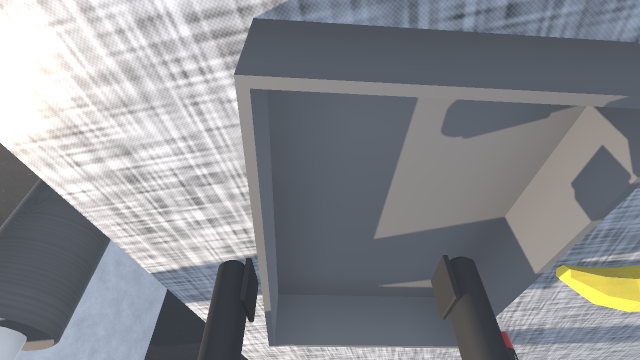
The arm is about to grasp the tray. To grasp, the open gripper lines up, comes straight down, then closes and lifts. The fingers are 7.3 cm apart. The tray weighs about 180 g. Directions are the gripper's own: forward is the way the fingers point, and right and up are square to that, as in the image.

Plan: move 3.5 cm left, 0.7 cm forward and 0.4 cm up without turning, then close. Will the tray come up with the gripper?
No
